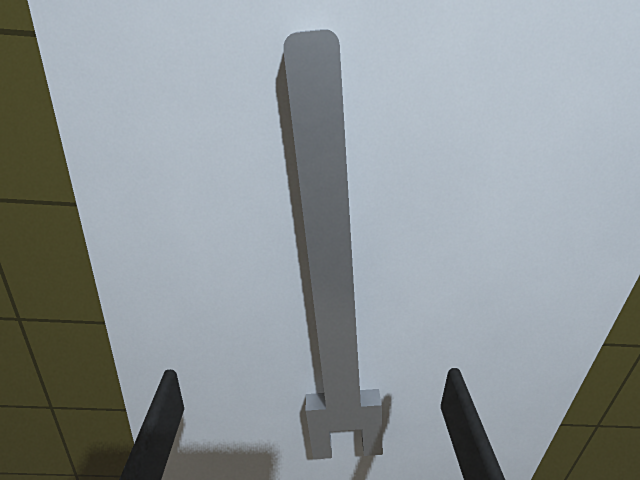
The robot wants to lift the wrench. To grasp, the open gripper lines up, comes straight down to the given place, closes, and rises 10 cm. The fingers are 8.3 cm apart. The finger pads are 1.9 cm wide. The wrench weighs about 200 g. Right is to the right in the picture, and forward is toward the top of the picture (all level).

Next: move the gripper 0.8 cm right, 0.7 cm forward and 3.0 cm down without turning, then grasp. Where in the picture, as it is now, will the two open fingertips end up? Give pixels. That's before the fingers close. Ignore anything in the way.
(222, 310) and (443, 310)

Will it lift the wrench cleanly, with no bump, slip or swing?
Yes

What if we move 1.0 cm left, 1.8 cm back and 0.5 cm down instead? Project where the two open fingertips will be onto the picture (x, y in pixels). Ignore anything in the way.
(165, 412) and (403, 411)

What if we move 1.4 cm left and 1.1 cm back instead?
(144, 412) and (396, 410)

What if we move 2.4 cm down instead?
(200, 336) and (424, 335)

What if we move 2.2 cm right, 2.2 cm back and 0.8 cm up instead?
(252, 455) and (506, 453)

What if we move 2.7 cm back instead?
(194, 444) and (431, 442)
